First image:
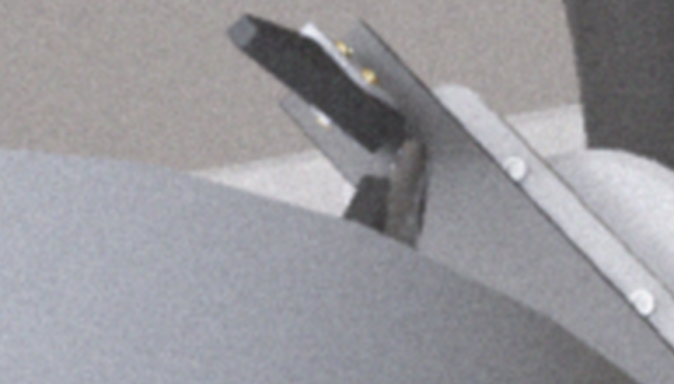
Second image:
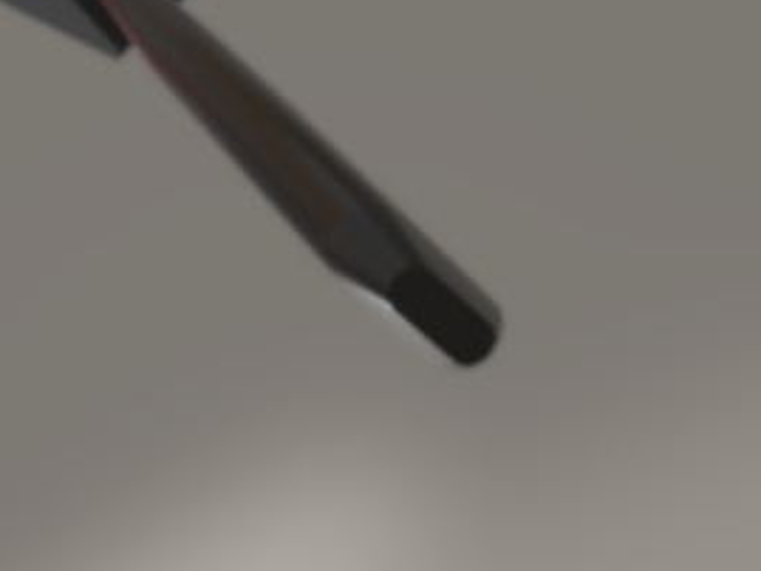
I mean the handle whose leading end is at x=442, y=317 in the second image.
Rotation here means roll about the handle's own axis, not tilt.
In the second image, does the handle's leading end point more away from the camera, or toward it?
toward
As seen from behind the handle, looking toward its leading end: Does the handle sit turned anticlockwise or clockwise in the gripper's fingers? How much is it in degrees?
7° clockwise
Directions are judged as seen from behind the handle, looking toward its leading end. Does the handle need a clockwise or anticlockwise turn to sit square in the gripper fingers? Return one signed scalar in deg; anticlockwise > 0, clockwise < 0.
7
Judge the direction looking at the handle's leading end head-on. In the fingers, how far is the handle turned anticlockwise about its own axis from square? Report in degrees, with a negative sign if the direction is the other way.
7
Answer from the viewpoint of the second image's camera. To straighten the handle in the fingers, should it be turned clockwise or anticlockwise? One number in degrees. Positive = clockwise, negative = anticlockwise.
7
